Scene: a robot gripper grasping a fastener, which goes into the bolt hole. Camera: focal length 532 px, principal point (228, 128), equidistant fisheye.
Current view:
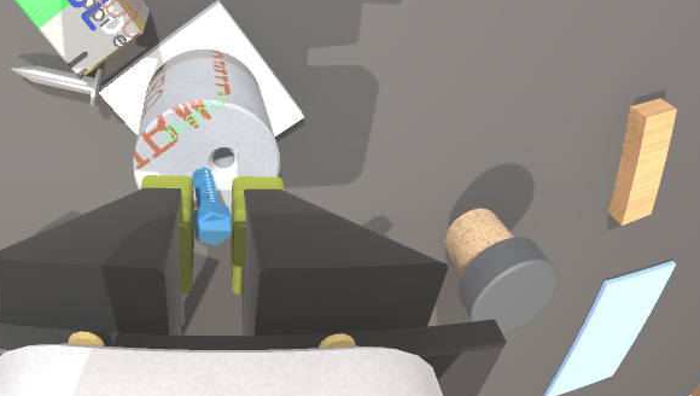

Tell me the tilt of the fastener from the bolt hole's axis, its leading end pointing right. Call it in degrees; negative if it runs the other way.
-5

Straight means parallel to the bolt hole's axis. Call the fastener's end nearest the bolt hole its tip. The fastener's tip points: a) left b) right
a

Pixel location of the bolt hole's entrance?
(224, 160)

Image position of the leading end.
(202, 175)

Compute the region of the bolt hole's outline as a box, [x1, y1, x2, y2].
[212, 151, 235, 170]

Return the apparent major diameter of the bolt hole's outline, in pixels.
23 px

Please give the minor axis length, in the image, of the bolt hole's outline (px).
19 px

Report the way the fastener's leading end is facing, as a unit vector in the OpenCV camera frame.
[-0.15, -0.45, 0.88]

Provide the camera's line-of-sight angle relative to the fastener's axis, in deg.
32°

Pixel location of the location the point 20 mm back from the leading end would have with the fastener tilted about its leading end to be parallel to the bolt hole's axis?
(204, 226)

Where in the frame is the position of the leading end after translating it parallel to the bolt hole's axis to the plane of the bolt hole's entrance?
(202, 169)
